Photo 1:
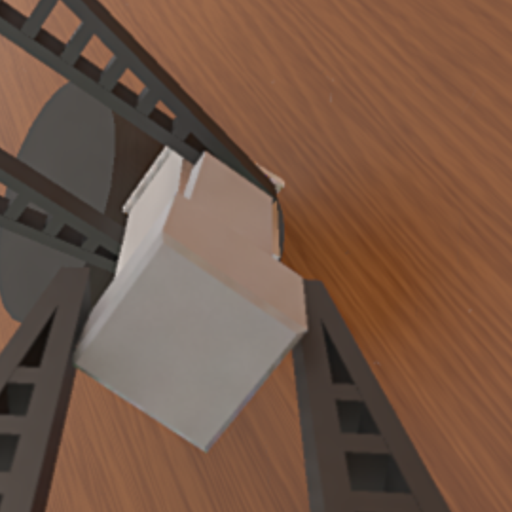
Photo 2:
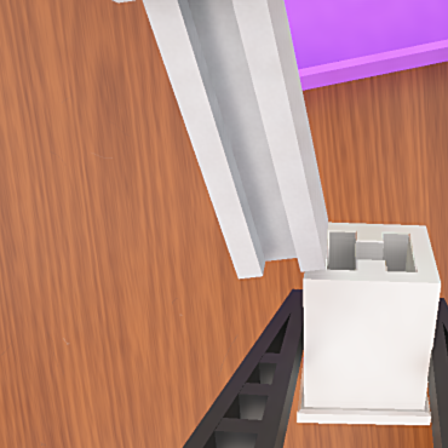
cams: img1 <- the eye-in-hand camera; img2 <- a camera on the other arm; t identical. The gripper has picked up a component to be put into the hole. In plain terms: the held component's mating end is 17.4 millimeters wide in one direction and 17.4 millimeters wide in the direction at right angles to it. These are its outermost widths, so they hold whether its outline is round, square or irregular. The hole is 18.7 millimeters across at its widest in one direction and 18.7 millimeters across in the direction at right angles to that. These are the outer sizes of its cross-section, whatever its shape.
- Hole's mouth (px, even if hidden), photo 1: (195, 270)
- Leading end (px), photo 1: (215, 206)
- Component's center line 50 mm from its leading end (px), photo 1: (197, 286)
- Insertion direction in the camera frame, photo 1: [0.06, -0.54, 0.84]
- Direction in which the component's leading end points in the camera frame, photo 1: [0.08, -0.33, 0.94]
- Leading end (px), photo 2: (285, 248)
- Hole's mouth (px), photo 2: (370, 249)
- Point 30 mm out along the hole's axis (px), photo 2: (378, 112)
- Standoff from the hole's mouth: 3.0 mm
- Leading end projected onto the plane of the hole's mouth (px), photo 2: (286, 260)
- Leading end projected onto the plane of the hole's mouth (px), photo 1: (215, 199)
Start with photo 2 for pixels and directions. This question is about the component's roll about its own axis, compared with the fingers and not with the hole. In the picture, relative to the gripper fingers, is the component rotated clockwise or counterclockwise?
It's rotated clockwise.
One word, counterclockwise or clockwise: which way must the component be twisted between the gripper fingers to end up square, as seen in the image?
counterclockwise
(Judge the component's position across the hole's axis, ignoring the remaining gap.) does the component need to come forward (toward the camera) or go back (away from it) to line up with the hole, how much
back, 6.0 mm
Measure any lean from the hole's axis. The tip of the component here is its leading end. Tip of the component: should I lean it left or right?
Left.
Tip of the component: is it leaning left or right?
Right.
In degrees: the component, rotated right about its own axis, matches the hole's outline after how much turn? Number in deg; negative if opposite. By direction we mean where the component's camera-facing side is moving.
1
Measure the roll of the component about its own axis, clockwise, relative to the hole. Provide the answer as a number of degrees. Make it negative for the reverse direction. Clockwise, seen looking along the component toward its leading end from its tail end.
1
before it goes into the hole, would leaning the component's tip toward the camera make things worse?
no
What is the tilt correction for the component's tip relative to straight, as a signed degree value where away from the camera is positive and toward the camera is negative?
-9°
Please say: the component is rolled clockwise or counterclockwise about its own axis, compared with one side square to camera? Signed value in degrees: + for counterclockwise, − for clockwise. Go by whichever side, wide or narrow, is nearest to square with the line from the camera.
-14
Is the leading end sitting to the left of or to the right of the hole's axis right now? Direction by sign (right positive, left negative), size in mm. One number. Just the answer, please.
-18.2
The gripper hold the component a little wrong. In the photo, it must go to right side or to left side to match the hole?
Right side
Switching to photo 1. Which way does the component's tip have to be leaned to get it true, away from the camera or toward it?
Toward
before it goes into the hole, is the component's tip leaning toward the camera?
no
